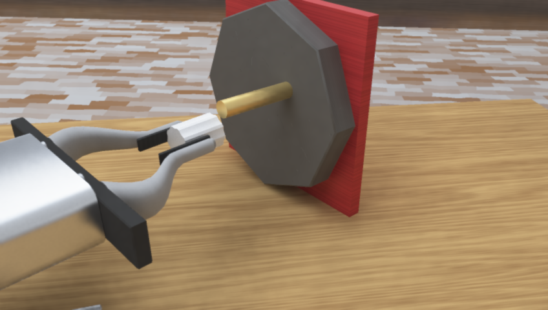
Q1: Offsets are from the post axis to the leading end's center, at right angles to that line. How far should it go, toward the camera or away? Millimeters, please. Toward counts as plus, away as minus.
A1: +8.1 mm

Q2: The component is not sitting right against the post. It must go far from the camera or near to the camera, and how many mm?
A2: Near to the camera, by 8.1 mm.

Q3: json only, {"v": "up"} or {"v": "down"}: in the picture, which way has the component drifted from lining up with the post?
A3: {"v": "down"}

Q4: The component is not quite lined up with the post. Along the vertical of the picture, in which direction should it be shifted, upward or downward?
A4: Upward

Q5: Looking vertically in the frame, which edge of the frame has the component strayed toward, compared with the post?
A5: The bottom edge

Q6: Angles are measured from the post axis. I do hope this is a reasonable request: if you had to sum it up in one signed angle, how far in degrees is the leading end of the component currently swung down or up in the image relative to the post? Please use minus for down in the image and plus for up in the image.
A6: +2°

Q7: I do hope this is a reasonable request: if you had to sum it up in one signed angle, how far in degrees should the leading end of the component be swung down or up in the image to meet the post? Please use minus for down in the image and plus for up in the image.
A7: -2°

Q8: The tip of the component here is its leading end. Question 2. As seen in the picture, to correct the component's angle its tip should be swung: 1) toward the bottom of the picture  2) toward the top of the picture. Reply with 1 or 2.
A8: 1
